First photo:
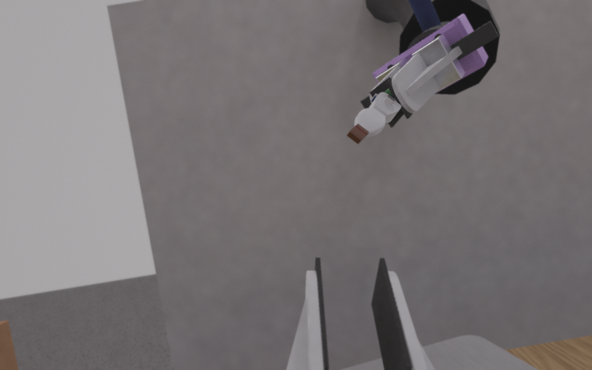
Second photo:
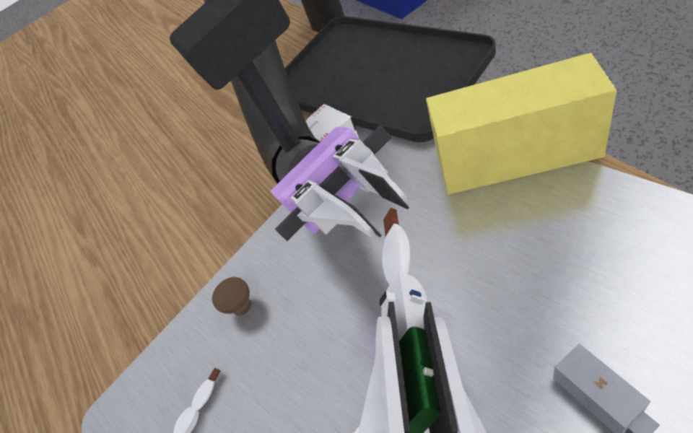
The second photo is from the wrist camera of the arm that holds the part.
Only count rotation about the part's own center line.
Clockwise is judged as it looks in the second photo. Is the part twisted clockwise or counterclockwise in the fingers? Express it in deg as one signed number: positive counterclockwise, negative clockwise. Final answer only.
-22.9
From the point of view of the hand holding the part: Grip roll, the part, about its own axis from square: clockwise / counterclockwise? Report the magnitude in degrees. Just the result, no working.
Clockwise, 22.9 degrees
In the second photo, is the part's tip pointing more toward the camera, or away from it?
Away
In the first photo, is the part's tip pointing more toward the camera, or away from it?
Toward
